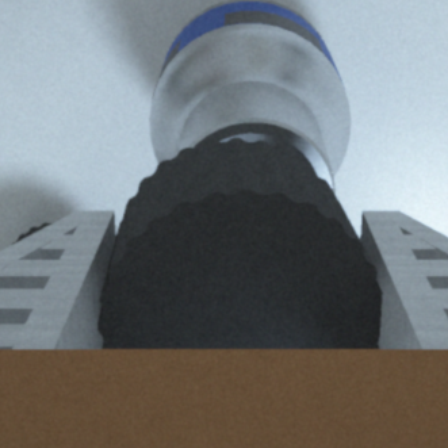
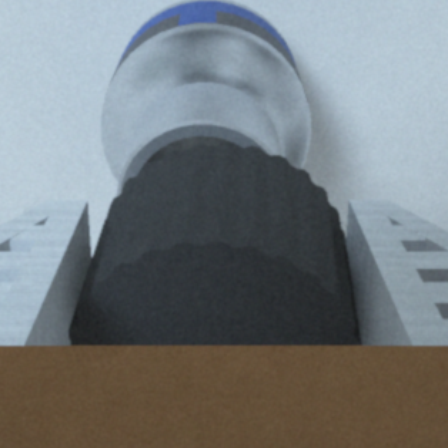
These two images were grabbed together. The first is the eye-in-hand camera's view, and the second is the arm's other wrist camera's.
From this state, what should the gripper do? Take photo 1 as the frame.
Tilt the held object's rear end 3° to the left and 6° away from the viewer, pivoting on its leading end. Shift the held object 2.6 mm to the right. Then push it straight on.
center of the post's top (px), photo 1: [252, 197]
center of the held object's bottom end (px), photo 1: [233, 250]
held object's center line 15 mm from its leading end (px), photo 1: [240, 305]
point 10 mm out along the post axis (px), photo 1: [254, 230]
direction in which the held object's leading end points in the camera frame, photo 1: [-0.05, -0.31, 0.95]
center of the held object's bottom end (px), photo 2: [223, 251]
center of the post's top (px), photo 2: [202, 202]
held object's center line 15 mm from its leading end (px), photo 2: [216, 334]
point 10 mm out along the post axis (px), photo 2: [201, 236]
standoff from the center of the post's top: 14.7 mm
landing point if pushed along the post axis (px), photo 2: [222, 200]
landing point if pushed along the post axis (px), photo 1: [234, 199]
